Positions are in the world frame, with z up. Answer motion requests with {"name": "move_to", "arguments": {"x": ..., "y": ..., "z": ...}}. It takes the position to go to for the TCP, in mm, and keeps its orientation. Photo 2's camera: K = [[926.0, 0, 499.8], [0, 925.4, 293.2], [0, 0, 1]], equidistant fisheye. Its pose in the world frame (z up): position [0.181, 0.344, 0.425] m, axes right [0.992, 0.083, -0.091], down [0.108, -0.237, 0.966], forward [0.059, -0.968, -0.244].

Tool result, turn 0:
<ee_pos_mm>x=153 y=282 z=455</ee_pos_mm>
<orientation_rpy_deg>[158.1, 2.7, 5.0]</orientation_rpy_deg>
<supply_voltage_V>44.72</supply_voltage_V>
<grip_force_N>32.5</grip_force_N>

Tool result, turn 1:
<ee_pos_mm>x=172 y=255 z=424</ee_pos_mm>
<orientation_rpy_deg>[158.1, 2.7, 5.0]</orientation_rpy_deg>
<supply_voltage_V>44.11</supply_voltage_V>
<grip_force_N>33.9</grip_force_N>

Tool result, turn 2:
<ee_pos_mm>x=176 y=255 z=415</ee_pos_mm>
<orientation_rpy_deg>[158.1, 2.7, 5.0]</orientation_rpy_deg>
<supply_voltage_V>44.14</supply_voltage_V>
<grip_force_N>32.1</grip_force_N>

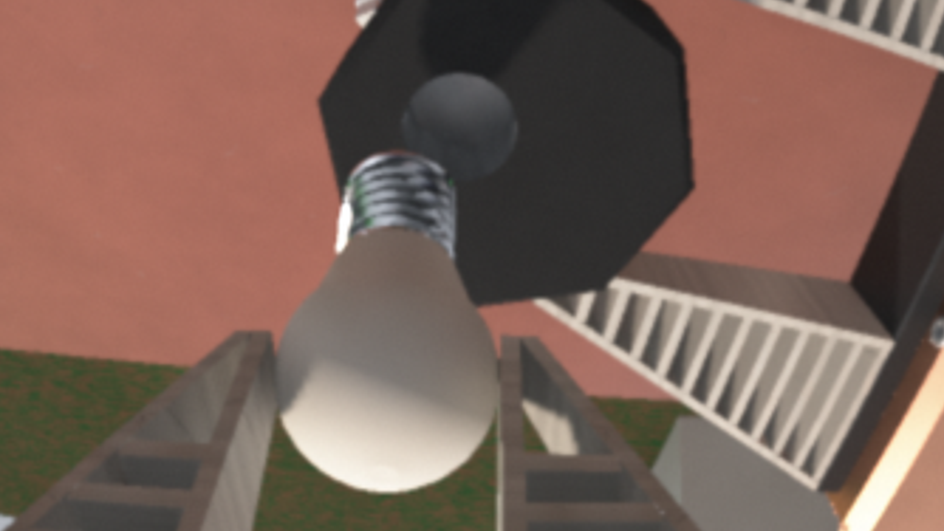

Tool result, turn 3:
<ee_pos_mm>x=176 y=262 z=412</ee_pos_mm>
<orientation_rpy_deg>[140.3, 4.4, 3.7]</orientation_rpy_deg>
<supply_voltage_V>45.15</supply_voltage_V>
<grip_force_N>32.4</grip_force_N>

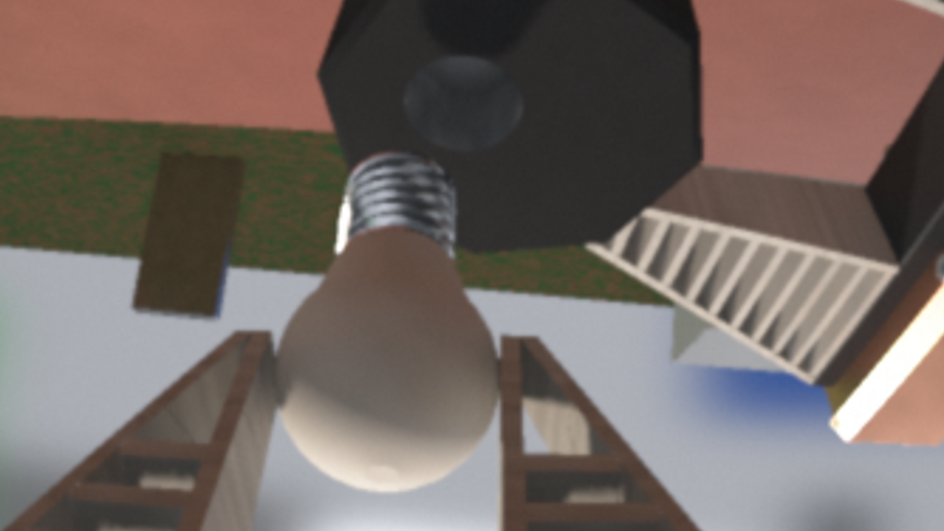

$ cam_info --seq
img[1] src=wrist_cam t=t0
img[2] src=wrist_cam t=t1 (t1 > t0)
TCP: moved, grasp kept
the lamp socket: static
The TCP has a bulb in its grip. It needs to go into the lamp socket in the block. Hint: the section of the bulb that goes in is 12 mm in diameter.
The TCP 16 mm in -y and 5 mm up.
{"name": "move_to", "arguments": {"x": 176, "y": 246, "z": 417}}

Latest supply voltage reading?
45.15 V

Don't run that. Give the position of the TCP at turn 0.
x=153 y=282 z=455
